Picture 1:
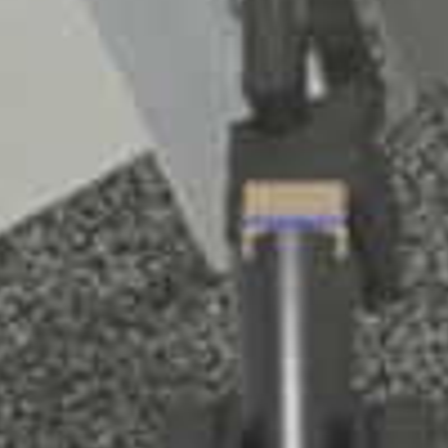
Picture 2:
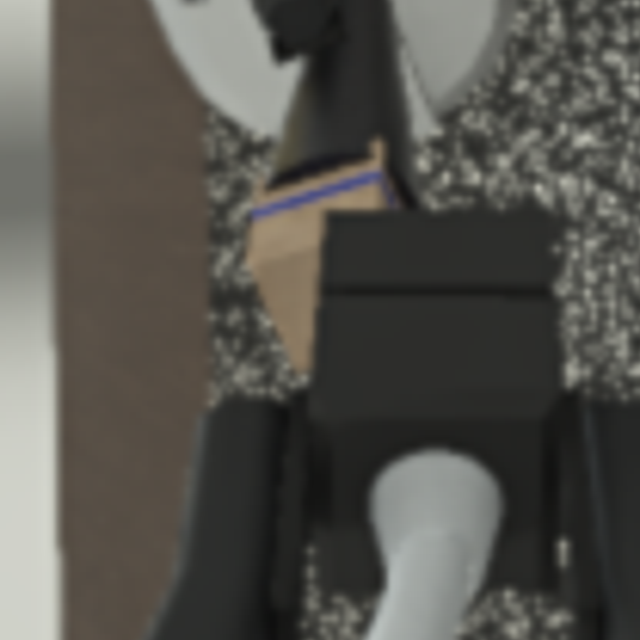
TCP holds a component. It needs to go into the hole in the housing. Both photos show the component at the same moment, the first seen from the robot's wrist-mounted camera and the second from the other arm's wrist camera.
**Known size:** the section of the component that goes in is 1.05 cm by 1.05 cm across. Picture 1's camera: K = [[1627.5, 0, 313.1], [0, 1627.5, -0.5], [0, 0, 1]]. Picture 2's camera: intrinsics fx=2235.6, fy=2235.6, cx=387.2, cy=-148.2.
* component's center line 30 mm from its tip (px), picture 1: x=295, y=414
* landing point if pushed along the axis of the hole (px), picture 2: x=336, y=301
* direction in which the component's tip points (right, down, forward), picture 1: [-0.01, -0.49, 0.87]
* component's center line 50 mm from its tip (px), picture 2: x=357, y=10
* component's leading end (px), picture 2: x=336, y=300
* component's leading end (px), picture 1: x=294, y=220
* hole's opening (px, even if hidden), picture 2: x=435, y=300
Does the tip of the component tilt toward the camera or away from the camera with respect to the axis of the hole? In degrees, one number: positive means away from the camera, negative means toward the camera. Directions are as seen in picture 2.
0.0
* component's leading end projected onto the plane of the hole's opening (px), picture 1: x=294, y=219
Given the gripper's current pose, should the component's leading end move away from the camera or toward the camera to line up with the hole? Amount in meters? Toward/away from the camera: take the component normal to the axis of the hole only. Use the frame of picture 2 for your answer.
0.000 m
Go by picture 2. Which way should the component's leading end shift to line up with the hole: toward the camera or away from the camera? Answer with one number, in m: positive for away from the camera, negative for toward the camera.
0.000
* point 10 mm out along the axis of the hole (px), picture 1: x=317, y=328
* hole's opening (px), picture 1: x=316, y=269
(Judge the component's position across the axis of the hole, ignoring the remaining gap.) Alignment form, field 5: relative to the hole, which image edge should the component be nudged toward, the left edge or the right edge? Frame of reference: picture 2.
Right edge
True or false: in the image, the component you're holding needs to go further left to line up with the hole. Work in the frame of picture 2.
False
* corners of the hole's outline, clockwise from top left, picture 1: x=247, y=244, x=348, y=214, x=383, y=293, x=285, y=322
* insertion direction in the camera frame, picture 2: [-0.02, 0.37, -0.93]
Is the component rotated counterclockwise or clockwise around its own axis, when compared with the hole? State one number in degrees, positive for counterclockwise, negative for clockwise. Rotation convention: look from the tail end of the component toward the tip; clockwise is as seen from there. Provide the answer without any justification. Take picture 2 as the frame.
-19.9
